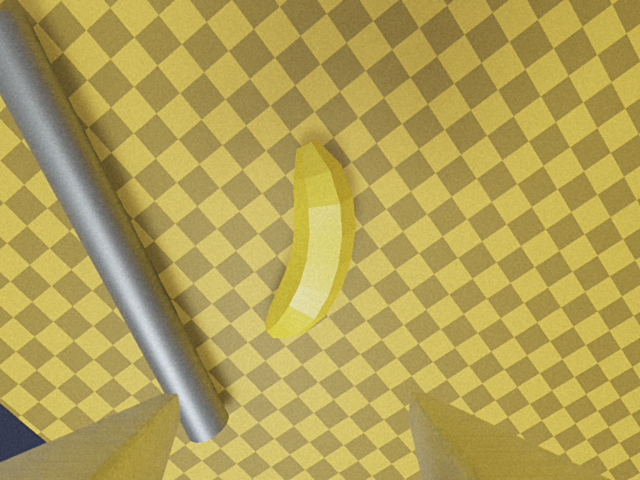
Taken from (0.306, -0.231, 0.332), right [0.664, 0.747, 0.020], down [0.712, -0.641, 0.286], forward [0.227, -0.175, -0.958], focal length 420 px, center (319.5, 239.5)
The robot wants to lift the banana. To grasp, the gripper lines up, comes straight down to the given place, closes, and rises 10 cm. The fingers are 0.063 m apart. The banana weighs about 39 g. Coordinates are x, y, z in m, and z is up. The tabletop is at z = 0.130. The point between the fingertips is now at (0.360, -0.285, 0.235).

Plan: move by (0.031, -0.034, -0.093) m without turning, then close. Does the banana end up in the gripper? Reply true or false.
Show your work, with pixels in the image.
Open fingertips: (233, 361) and (355, 361)
Their height above the table: 0.012 m
Way in: clear.
Between the pads: nothing. They close 0.010 m to the side of it.
Answer: false

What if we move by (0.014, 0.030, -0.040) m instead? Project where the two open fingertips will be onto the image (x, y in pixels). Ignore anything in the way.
(300, 309) and (474, 309)

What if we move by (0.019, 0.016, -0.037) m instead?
(279, 345) and (452, 345)

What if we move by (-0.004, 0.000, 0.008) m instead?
(158, 419) and (407, 418)

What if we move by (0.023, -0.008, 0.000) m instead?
(220, 472) and (437, 470)

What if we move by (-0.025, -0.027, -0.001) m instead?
(46, 404) and (277, 403)

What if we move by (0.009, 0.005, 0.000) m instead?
(216, 416) and (443, 415)

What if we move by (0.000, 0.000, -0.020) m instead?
(198, 363) and (395, 363)

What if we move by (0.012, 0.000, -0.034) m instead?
(232, 363) and (408, 363)
